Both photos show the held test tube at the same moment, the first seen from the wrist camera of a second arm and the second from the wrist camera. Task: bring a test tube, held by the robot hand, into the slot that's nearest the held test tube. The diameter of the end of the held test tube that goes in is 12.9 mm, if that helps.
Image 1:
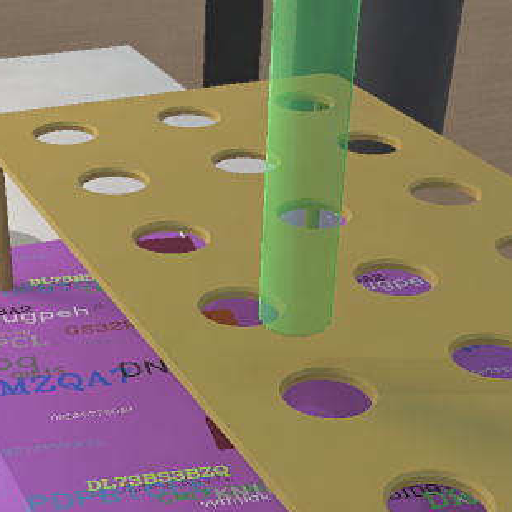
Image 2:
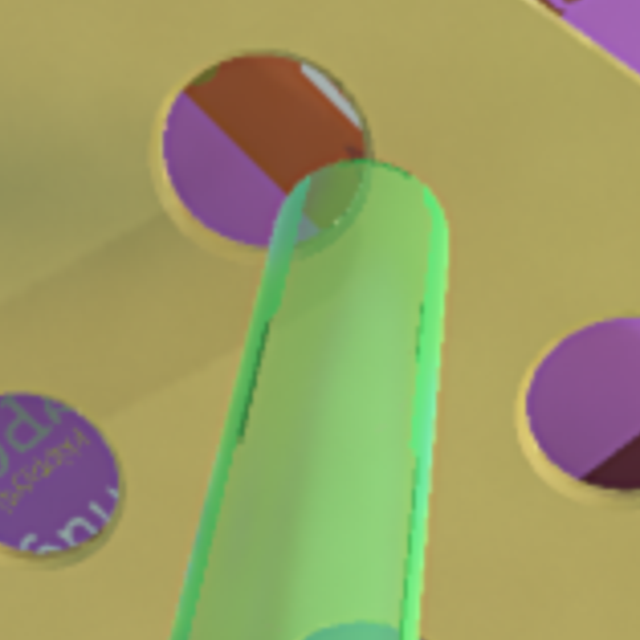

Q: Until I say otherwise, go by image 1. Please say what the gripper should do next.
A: Shift the test tube 7 mm right and 6 mm towards the camera. Then guide it straight in.
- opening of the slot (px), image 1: [328, 391]
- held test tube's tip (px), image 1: [294, 322]
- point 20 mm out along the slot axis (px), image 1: [340, 287]
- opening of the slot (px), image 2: [260, 159]
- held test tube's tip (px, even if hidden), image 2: [361, 238]
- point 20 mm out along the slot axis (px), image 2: [225, 257]
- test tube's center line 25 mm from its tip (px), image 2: [337, 383]
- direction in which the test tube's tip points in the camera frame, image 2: [0.15, -0.51, 0.84]
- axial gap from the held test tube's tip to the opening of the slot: 10 mm
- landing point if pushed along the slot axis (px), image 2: [372, 189]
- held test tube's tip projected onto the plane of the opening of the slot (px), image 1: [290, 373]

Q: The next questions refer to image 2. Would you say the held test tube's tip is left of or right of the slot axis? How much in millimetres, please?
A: 9 mm right

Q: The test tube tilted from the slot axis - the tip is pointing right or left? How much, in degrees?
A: 1 deg left
